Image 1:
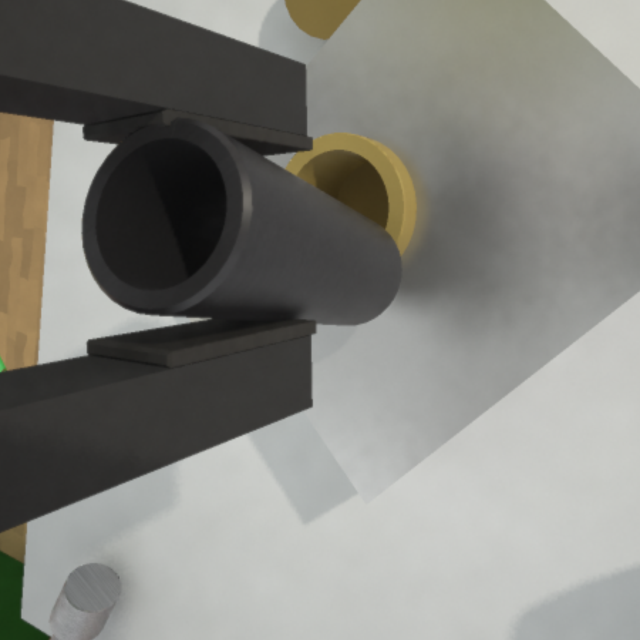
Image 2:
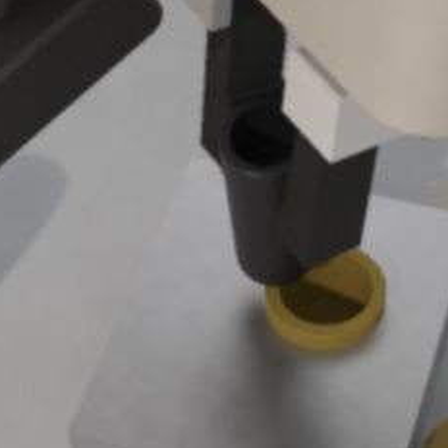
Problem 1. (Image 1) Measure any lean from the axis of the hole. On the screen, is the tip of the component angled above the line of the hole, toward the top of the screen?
No

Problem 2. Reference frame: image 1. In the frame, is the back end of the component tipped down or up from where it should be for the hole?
up

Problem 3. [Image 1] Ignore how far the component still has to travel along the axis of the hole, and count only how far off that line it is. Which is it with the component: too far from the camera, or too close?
Too close to the camera, 9 mm.

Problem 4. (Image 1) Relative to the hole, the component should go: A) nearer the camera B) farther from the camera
B

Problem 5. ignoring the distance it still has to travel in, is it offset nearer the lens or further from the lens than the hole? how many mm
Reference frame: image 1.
nearer the lens, 9 mm

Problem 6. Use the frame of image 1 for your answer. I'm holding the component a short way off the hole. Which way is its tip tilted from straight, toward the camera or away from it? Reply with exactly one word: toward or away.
away

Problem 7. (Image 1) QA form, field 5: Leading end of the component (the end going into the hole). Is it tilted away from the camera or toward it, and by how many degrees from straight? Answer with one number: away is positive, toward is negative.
9°

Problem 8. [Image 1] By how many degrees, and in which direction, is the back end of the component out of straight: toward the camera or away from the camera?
9°, toward the camera

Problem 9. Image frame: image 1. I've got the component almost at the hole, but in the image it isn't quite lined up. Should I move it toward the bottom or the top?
top

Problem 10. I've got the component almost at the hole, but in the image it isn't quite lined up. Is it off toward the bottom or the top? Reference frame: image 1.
bottom
